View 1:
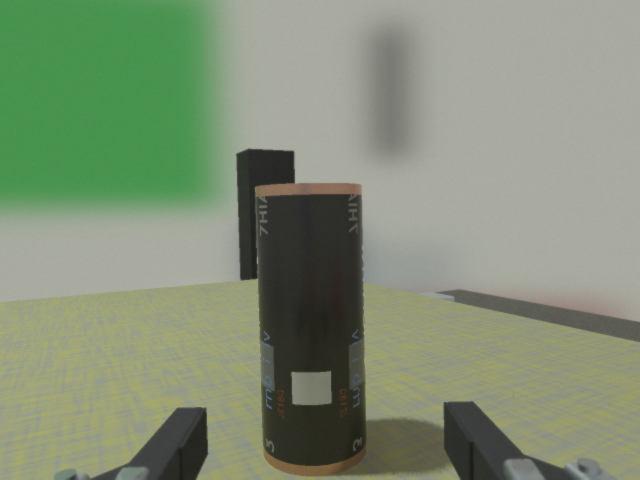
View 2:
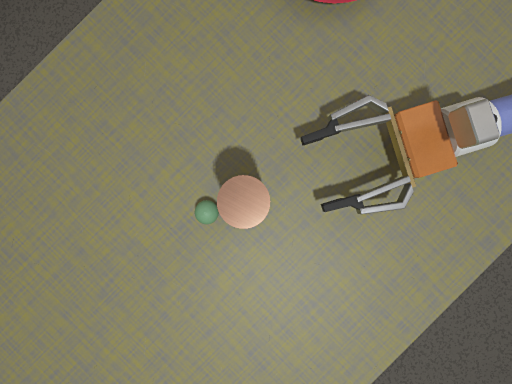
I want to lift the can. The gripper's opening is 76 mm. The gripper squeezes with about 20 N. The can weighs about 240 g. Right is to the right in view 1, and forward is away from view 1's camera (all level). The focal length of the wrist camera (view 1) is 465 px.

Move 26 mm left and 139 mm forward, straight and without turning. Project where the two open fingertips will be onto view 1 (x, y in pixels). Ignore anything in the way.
[219, 327] and [342, 324]

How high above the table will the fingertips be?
51 mm

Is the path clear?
No

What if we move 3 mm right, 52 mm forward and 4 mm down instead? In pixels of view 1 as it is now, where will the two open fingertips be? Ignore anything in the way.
[244, 383] and [419, 379]

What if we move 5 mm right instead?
[222, 430] and [457, 425]

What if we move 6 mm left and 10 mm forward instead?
[196, 417] and [416, 412]
